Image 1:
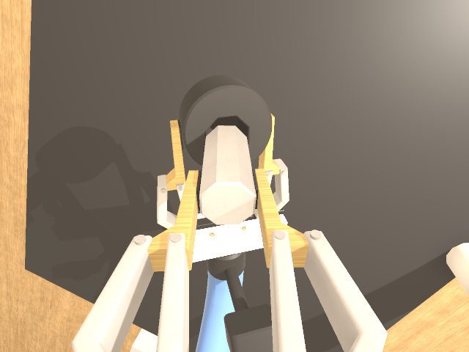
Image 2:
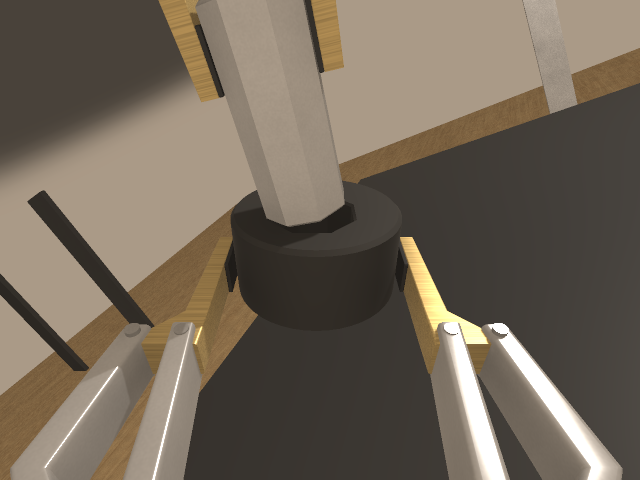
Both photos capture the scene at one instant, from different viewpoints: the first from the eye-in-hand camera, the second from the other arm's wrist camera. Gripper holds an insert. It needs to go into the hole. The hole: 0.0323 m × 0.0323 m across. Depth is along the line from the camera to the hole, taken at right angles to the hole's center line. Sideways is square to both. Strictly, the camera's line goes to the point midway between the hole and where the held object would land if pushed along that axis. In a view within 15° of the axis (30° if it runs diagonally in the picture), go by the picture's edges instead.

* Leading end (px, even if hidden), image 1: [226, 143]
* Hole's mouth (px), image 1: [227, 138]
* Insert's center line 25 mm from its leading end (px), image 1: [226, 160]
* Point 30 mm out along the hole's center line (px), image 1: [238, 156]
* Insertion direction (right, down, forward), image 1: [-0.25, -0.52, 0.82]
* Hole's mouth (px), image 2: [312, 211]
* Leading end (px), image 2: [306, 206]
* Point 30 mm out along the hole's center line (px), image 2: [311, 135]
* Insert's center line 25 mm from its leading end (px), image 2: [290, 144]
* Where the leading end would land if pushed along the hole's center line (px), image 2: [306, 214]
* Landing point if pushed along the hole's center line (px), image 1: [225, 141]
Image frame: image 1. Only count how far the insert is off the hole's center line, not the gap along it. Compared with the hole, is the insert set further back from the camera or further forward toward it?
Further back
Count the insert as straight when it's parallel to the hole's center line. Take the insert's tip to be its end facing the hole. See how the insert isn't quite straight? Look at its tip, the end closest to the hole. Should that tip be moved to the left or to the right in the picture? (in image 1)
Left
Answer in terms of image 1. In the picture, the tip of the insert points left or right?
right
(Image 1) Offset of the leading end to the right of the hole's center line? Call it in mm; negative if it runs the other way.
-3.0
